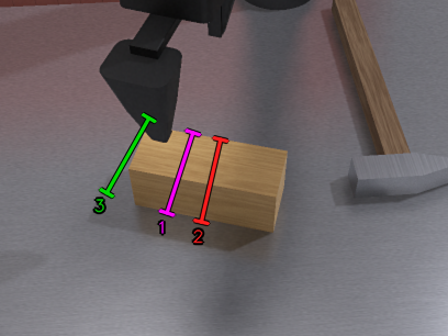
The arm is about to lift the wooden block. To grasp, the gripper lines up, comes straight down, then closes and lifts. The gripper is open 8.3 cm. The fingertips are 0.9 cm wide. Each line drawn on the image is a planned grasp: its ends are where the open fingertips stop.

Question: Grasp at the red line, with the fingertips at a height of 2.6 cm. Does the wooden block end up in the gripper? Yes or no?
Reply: Yes
